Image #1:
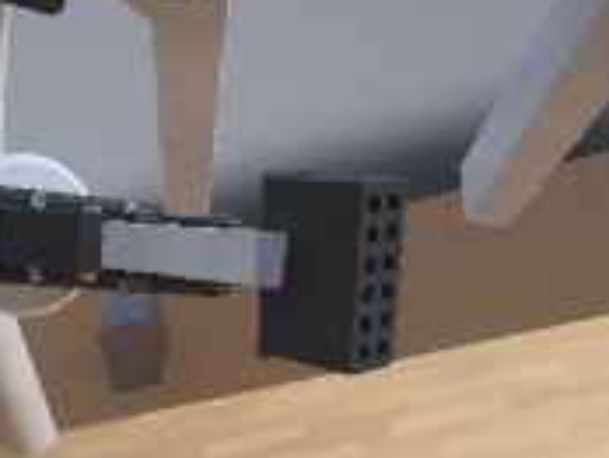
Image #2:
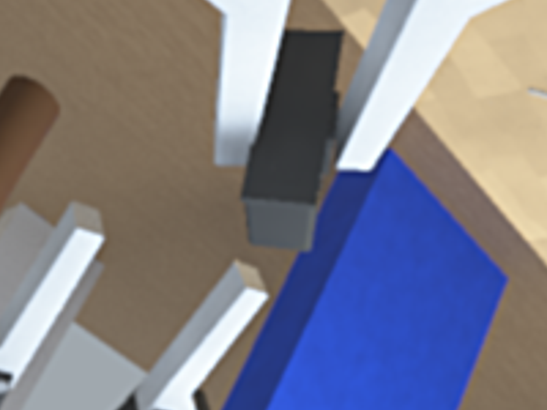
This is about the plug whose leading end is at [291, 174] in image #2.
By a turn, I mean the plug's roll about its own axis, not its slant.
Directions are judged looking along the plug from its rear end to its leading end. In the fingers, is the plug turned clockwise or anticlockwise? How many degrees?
9° clockwise
